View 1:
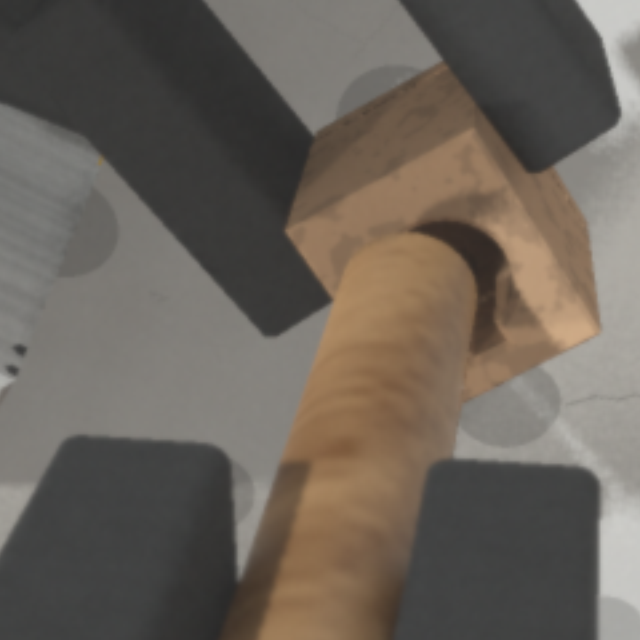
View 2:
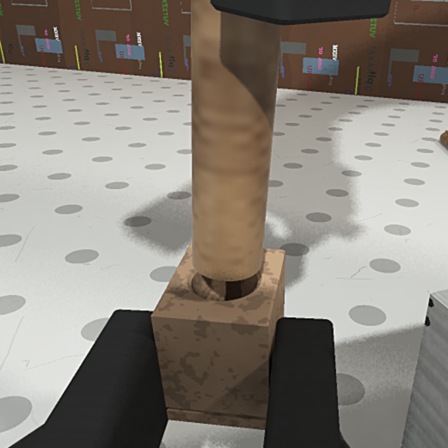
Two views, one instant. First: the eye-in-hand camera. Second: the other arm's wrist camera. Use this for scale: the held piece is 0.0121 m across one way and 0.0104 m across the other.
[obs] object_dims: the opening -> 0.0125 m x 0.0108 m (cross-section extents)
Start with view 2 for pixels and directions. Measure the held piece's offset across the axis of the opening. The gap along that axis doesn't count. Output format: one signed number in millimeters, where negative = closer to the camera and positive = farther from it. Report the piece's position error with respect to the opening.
-3
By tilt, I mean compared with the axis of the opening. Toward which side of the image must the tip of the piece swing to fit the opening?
Right
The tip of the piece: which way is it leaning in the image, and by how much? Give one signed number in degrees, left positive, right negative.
5°
